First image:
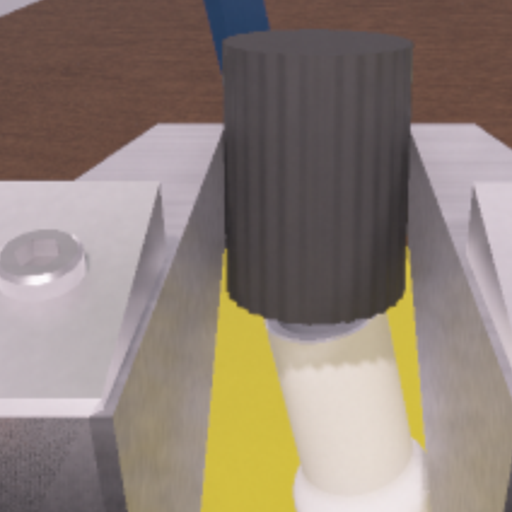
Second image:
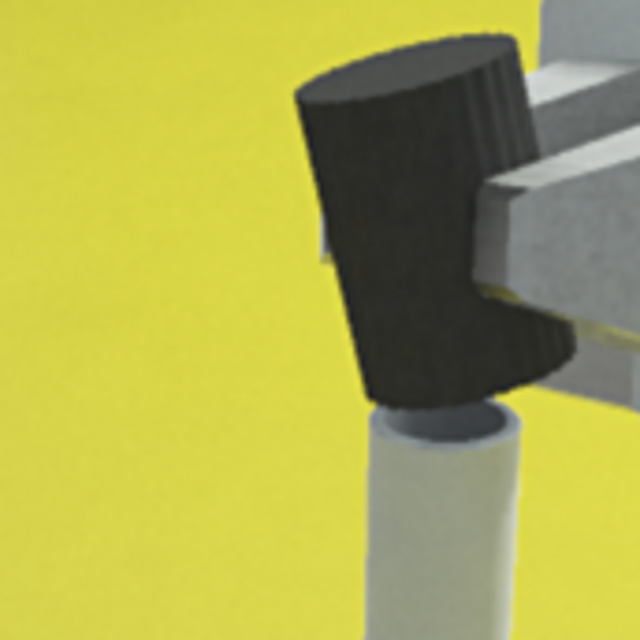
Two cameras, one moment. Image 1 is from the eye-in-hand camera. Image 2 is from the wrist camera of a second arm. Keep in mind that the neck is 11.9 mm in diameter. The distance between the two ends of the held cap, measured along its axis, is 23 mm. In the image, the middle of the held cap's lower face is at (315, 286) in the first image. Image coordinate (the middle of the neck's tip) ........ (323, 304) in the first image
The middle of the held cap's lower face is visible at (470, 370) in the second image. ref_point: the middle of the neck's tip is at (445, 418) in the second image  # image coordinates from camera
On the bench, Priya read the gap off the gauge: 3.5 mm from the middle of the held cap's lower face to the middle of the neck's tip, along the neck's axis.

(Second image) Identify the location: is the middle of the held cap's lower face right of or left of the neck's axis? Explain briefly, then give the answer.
Bottom at (470, 370), neck at (445, 418)
Gap along the axis ≈ 3.5 mm
Pushed straight on, it lands at (468, 413)
Its miss has a component of 23.2 px right
Scale that way ≈ 12.91 px/mm
Offset = 23.2 / 12.91 = 1.8 mm
So: Right

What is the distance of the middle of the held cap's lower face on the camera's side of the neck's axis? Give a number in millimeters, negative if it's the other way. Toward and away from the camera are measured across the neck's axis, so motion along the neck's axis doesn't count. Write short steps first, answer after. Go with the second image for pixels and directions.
The second image: bottom at (470, 370), neck at (445, 418)
The first image: bottom at (315, 286), neck at (323, 304)
Let g be the gap along the axis, d the offset away from the second image's camera, and s the offset to the right in the second image
s ≈ 1.8 mm
In the second image it looks 3.7 mm out along the axis: 0.93 g + 0.38 d = 3.7
In the first image it looks -0.3 mm across the axis (right is positive): 0.75 d - 0.67 s = -0.3
Solving: g = 3.5 mm, d = 1.2 mm
So: -1.2

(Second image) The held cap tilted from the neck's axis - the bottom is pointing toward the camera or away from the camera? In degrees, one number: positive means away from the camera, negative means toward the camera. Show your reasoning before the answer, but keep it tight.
If it were straight, the held cap would be seen about 69° from end-on
It's seen about 73° from end-on
Its upper end leans 73 - 69 = 4° away from the camera, so its bottom points toward the camera
So: -4
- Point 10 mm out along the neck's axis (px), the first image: (303, 215)
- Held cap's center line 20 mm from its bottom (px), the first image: (317, 76)
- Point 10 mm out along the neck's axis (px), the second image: (450, 292)
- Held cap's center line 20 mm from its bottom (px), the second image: (414, 110)
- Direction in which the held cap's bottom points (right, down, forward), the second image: [0.23, 0.85, 0.47]
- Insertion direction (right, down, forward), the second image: [-0.01, 0.83, 0.55]
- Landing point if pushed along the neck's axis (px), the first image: (322, 316)

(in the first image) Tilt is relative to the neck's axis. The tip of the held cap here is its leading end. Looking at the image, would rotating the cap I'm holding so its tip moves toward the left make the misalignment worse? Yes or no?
Yes

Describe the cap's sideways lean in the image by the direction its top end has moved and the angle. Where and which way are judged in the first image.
Right, 12°

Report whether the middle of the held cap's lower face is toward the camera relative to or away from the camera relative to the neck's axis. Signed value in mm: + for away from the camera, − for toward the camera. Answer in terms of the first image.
-2.1
